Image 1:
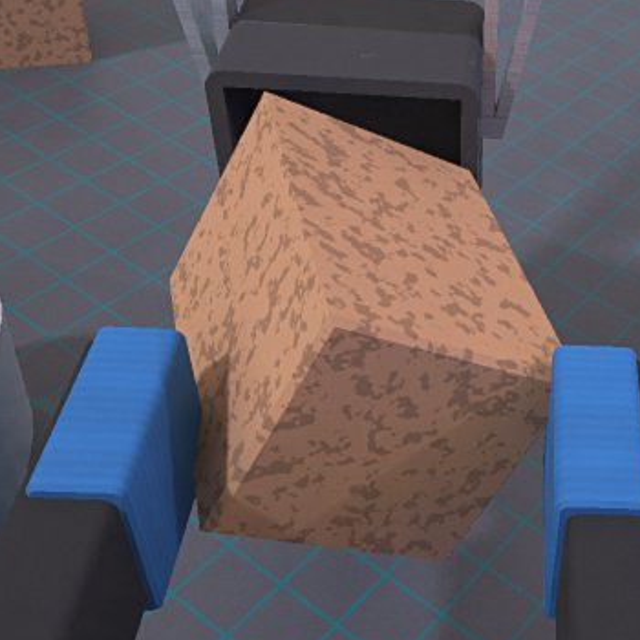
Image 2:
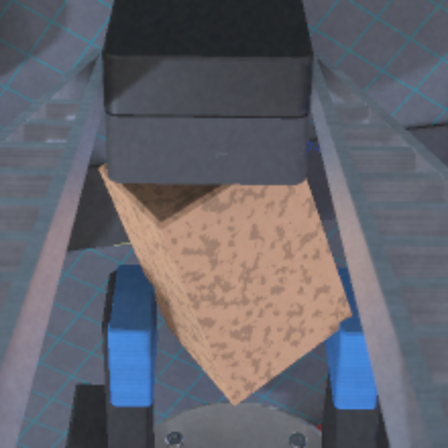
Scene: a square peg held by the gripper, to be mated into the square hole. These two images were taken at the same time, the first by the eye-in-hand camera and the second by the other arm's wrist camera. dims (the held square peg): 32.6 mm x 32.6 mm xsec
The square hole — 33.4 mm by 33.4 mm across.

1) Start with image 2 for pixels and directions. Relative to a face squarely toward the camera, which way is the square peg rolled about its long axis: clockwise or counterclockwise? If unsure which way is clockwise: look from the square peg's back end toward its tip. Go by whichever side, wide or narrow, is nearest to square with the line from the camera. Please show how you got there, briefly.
Across its tip, its midline runs from (129, 191) to (250, 119)
Square to the camera, that would run from (123, 181) to (258, 127)
So it's rolled about 17° clockwise
Answer: clockwise
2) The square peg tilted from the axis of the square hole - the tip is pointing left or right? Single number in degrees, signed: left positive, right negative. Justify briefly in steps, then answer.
Tip at (191, 154)
30 mm back along its center line: (233, 263)
If it were straight, that would be at (191, 265)
The difference has a component of 42.2 px right
At about 4.42 px/mm, that's 42.2 / 4.42 = 9.5 mm
Its back end leans asin(9.5 / 30) = 18° that way, so its tip points left
Answer: 18
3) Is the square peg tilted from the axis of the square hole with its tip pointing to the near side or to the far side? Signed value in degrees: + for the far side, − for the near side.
2
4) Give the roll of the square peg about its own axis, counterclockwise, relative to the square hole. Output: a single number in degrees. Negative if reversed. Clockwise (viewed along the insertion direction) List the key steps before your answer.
Across its tip, its midline runs from (129, 191) to (250, 119)
Matched to the square hole, that would run from (123, 173) to (260, 135)
So it's rolled about 30° clockwise
Answer: -30
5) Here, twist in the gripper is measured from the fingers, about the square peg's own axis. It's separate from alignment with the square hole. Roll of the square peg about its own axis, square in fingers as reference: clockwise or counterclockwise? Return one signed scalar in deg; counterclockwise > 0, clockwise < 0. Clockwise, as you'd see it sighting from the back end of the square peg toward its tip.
-30
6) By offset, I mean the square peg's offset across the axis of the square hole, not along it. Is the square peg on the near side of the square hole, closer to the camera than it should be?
No
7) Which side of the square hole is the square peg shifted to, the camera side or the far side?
The far side, 0.7 mm.
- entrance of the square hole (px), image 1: (349, 190)
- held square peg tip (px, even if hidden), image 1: (321, 220)
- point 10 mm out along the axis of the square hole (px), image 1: (340, 230)
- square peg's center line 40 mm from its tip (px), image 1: (379, 405)
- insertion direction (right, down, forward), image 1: [-0.02, -0.66, 0.75]
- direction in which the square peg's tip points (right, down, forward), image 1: [-0.34, -0.61, 0.71]
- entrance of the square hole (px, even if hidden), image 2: (206, 128)
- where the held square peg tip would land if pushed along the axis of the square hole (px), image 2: (191, 126)
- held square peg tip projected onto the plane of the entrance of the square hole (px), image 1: (328, 193)
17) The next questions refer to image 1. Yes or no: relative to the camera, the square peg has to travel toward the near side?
Yes
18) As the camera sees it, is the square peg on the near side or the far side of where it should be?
the far side
